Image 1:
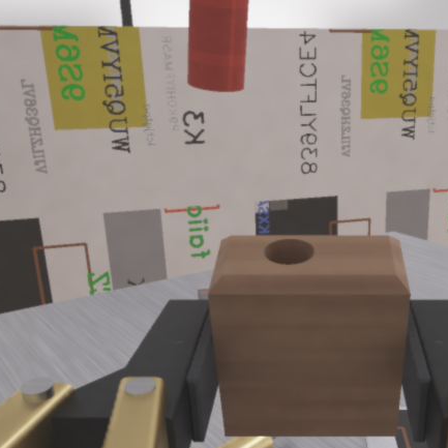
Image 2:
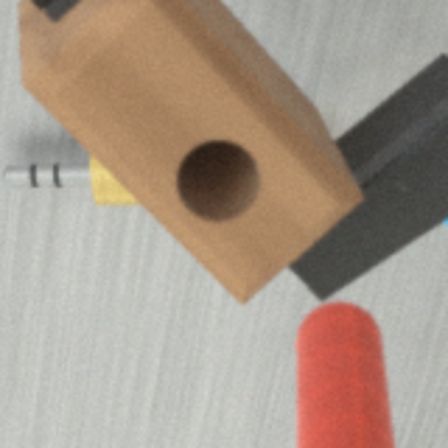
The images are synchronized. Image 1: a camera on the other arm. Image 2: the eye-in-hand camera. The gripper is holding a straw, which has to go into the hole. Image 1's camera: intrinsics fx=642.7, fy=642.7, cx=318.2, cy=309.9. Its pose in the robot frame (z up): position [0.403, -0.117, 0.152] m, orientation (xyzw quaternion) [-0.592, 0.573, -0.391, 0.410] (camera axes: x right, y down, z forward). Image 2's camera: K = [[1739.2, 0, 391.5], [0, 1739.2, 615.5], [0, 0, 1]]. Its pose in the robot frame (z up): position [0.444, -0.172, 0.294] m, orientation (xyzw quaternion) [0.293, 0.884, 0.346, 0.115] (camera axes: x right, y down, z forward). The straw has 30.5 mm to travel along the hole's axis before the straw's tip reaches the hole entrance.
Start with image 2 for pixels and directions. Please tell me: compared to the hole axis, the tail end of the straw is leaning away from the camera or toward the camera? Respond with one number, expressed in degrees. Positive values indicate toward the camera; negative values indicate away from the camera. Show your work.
If it were straight, the straw would be seen about 26° from end-on
It's seen about 22° from end-on
Its tail end leans 26 - 22 = 4° toward the camera, so its tip points away from the camera
=> 4
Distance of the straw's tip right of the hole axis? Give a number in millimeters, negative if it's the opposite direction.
6.0
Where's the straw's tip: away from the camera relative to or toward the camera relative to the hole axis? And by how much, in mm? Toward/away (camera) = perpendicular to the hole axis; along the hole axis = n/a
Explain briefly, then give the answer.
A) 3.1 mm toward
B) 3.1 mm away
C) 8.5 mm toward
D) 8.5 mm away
Image 2: tip at (339, 342), hole at (218, 181)
Image 1: tip at (215, 85), hole at (289, 251)
Let g be the gap along the axis, d the offset away from image 2's camera, and s the offset to the right in image 2
s ≈ 6.0 mm
In image 2 it looks 18.2 mm out along the axis: 0.34 g + 0.94 d - 0.04 s = 18.2
In image 1 it looks 25.5 mm out along the axis: 0.86 g + 0.22 d - 0.45 s = 25.5
Solving: g = 30.6 mm, d = 8.5 mm
=> D
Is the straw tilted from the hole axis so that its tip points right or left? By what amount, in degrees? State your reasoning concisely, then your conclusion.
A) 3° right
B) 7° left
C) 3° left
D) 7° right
Tip at (339, 342)
20 mm back along its center line: (344, 427)
If it were straight, that would be at (376, 434)
The difference has a component of 27.6 px left
At about 11.21 px/mm, that's 27.6 / 11.21 = 2.5 mm
Its tail end leans asin(2.5 / 20) = 7° that way, so its tip points right
=> D
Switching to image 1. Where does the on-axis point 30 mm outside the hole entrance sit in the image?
(284, 84)
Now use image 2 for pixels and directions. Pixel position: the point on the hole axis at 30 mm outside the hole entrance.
(252, 285)
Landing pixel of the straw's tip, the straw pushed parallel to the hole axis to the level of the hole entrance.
(294, 232)
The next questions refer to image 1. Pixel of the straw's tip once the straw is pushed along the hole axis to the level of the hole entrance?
(231, 257)
